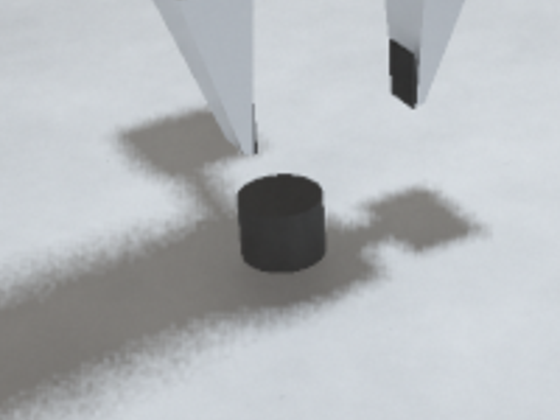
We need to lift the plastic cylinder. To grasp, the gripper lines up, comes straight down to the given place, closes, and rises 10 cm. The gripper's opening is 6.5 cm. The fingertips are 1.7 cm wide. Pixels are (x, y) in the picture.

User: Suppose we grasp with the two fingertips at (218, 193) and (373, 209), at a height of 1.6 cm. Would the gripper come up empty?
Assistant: No
